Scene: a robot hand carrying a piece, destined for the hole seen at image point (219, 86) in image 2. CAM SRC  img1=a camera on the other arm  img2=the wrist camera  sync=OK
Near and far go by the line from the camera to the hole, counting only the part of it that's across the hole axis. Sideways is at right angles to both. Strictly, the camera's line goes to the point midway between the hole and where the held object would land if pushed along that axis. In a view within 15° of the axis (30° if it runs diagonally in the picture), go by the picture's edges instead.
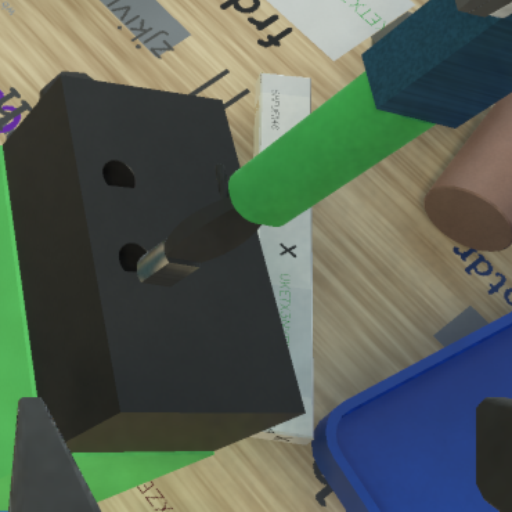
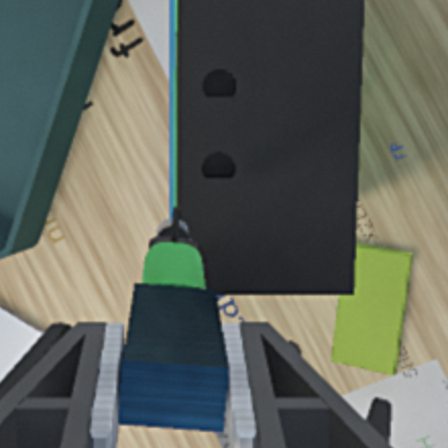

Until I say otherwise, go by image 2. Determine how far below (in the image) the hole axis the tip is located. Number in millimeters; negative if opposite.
29.2
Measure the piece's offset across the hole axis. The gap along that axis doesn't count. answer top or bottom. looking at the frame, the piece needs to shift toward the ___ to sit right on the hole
top
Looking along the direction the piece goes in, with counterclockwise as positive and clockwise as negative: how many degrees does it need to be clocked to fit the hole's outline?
5°
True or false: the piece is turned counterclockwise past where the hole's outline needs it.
False
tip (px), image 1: [153, 274]
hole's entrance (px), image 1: [119, 176]
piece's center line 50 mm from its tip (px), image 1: [372, 117]
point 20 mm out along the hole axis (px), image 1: [175, 124]
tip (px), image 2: [172, 234]
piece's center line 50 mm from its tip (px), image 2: [172, 300]
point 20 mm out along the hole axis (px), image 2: [224, 91]
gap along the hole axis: 18.4 mm
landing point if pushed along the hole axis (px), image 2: [172, 217]
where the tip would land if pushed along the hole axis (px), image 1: [99, 313]
